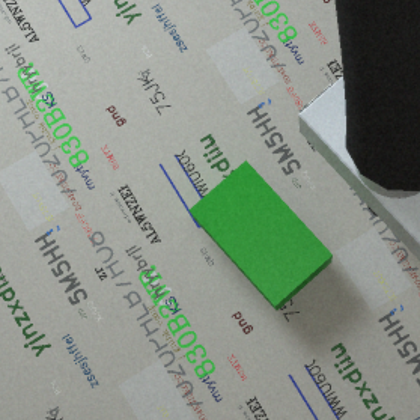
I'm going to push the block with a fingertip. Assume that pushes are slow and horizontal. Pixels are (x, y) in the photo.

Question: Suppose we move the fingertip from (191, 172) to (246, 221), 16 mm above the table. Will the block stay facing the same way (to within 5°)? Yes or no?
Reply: Yes
